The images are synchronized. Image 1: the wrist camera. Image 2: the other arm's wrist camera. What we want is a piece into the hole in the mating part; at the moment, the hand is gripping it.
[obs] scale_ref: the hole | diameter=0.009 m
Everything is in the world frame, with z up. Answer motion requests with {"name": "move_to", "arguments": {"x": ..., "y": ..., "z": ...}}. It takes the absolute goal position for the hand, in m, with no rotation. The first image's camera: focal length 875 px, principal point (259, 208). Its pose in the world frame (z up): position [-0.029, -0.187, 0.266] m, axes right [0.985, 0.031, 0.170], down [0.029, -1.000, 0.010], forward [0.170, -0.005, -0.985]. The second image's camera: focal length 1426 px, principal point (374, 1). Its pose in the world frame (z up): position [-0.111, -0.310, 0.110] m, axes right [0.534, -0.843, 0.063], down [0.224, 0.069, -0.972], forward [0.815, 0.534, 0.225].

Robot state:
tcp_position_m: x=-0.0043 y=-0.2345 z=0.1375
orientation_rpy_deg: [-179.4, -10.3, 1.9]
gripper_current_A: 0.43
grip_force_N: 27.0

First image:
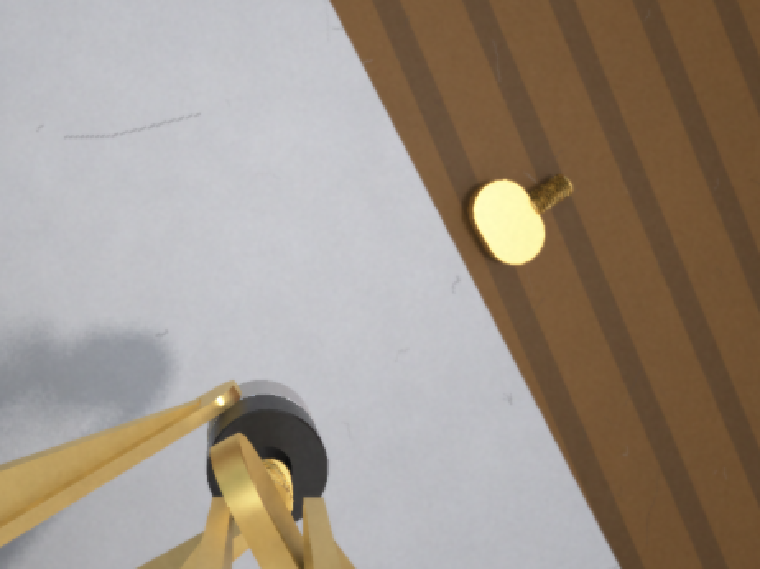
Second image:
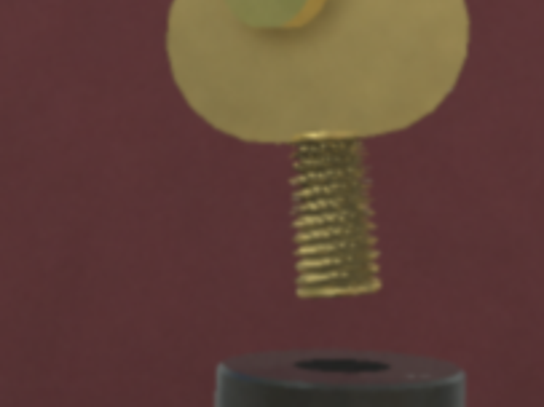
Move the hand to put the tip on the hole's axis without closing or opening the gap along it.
{"name": "move_to", "arguments": {"x": -0.0041, "y": -0.2350, "z": 0.1375}}
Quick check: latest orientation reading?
[-179.4, -10.3, 1.9]
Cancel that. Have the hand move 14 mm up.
{"name": "move_to", "arguments": {"x": -0.0043, "y": -0.2345, "z": 0.1515}}
